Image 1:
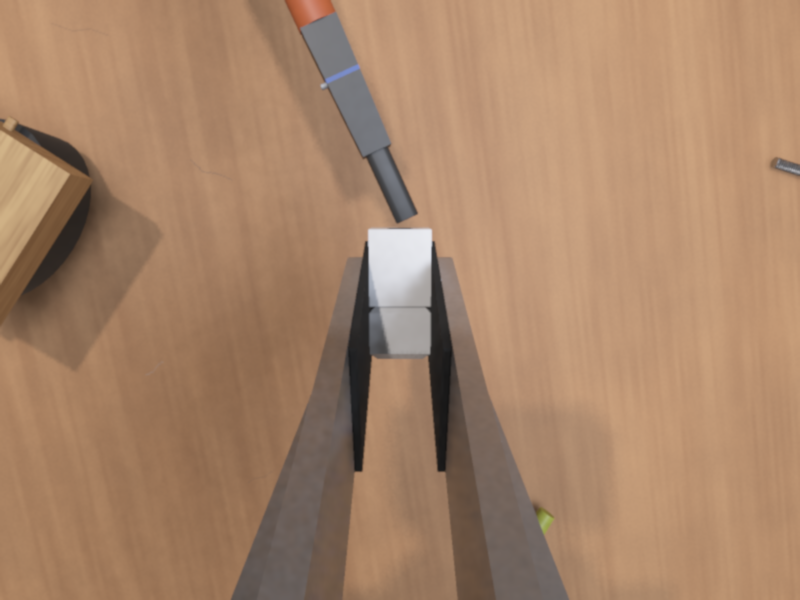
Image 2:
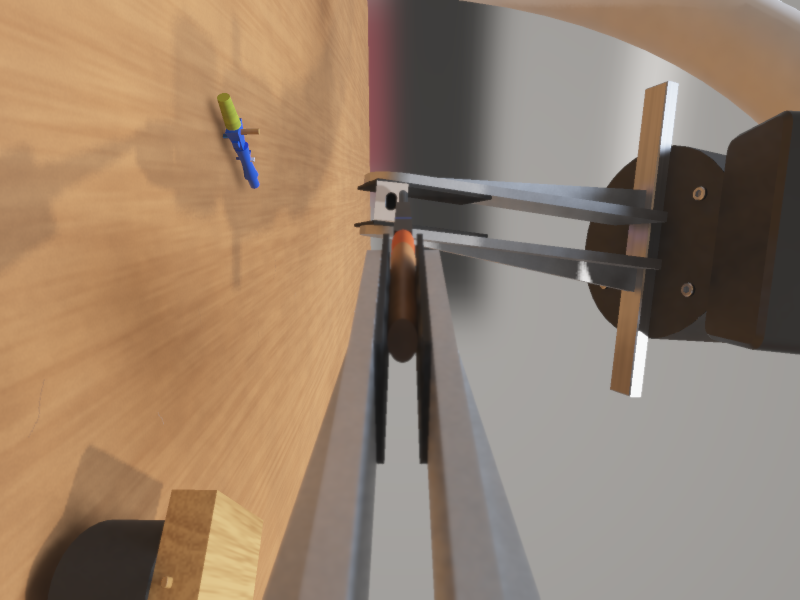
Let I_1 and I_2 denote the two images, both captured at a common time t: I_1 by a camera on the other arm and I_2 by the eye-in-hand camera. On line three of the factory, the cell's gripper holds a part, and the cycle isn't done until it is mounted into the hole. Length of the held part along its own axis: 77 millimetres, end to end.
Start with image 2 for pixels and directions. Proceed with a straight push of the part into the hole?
Not yet. Swing the part's back end 3° right and 25° toward the top of the picture, pivoting on its tip. Twist it 6° clockwise, as seen from its back end. Shift the part 3 mm left and 1 mm toward the bottom of the picture. Then slide it straight in.
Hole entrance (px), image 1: [400, 228]
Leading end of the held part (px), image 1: [407, 219]
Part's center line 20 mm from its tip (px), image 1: [359, 112]
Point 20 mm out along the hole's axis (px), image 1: [400, 115]
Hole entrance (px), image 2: [391, 201]
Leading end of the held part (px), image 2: [403, 197]
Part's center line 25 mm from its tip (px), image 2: [403, 227]
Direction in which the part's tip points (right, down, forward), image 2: [0.01, -0.47, 0.88]
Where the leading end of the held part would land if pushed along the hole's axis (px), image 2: [402, 197]
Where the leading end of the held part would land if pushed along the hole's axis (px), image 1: [407, 229]

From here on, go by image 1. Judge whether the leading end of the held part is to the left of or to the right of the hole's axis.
Right

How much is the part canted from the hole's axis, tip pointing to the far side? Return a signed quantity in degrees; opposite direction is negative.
0

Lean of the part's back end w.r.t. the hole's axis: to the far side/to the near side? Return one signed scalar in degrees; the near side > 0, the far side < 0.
0
